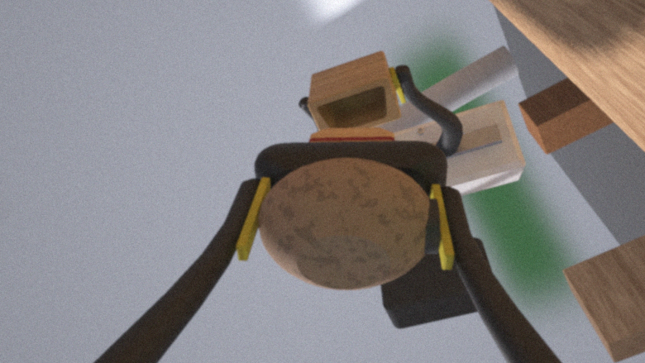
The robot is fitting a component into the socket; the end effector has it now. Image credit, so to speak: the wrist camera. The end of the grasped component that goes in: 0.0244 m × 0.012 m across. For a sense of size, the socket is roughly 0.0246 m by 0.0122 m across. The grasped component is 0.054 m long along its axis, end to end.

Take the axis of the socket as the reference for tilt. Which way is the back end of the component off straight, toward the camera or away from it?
Toward the camera, by 4°.
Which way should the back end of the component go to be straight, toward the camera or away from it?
Away from the camera, by 4°.
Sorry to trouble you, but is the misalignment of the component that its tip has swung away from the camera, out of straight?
Yes
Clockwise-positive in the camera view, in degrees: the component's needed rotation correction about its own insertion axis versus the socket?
-17°
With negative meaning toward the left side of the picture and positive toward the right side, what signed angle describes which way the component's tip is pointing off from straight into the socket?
+3°
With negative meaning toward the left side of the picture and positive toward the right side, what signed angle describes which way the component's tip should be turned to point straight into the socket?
-3°
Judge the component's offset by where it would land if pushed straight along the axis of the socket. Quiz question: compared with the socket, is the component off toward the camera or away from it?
Toward it
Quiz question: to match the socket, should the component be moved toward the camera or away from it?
Away from it
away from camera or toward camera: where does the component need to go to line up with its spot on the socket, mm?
away from camera, 2.6 mm
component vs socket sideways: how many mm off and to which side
0.8 mm, left
